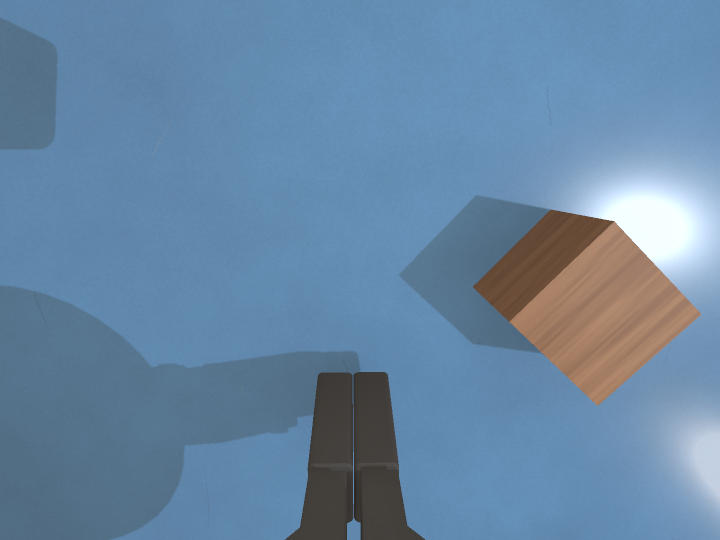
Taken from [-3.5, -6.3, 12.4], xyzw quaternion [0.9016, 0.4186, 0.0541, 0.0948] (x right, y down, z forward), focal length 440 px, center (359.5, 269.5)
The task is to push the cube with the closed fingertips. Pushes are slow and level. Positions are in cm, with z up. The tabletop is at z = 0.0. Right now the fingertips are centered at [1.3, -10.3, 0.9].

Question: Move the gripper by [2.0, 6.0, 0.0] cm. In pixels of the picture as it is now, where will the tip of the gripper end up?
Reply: [564, 318]

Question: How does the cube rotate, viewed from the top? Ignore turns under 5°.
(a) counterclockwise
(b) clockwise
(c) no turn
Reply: a
